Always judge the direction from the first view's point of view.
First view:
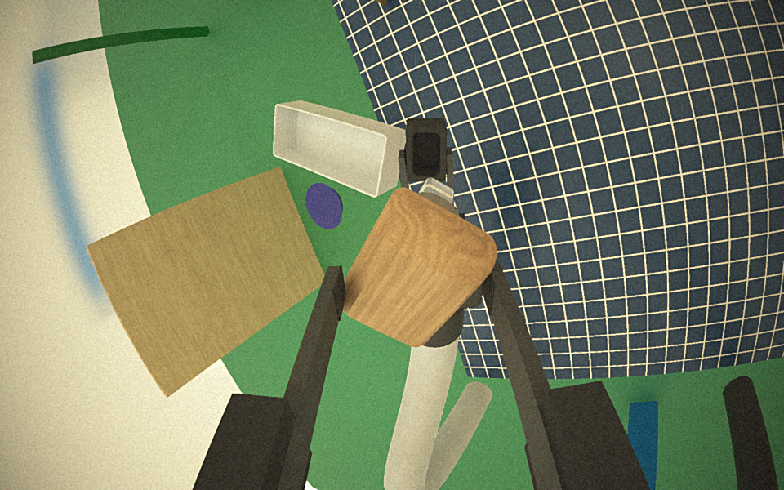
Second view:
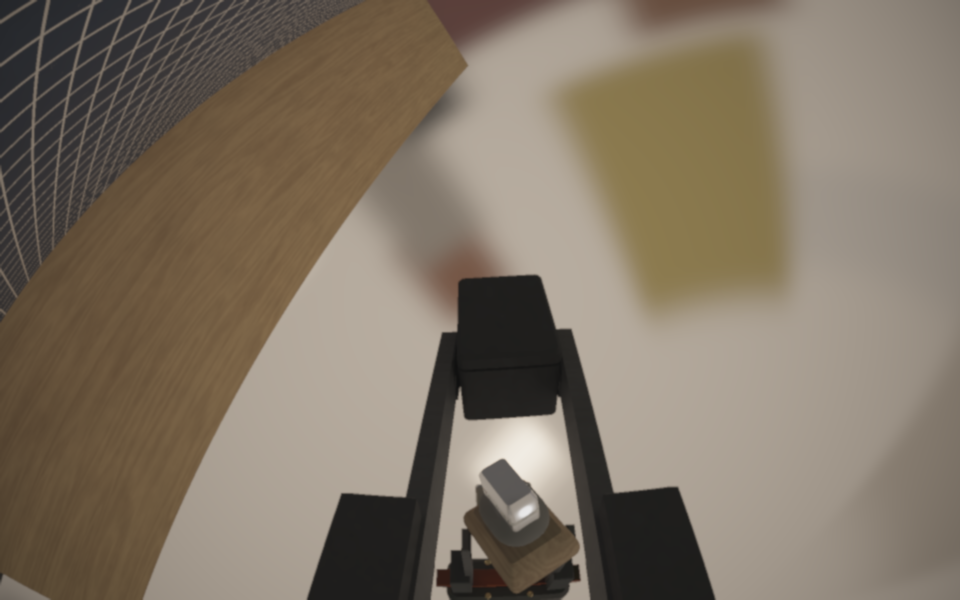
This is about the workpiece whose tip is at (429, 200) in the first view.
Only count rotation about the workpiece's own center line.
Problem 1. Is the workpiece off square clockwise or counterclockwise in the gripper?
clockwise
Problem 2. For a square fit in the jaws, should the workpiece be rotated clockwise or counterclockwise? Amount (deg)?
counterclockwise, 30°
